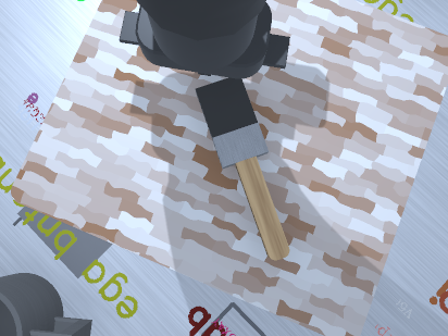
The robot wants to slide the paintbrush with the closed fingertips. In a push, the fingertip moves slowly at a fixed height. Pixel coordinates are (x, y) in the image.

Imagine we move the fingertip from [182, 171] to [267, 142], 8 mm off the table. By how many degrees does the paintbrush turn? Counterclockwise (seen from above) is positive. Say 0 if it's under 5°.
-31
